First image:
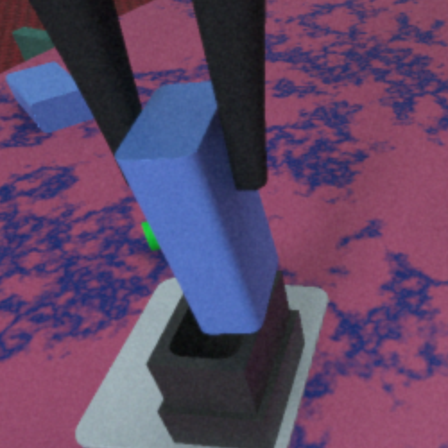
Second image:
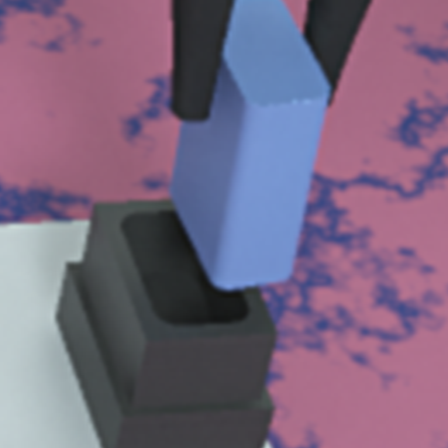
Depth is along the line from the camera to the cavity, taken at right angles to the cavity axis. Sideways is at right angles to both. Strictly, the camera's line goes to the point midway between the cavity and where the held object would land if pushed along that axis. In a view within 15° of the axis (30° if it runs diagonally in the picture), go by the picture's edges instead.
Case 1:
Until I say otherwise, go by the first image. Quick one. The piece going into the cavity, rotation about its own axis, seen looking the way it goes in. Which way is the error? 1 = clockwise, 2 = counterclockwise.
2
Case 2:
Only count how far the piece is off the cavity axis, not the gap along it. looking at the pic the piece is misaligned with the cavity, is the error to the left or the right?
to the right
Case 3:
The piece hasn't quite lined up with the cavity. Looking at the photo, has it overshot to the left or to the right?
It has overshot to the right.
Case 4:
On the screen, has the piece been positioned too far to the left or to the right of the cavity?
It has been positioned too far to the right.
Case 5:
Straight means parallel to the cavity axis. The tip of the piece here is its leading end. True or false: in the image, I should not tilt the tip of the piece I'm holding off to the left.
False
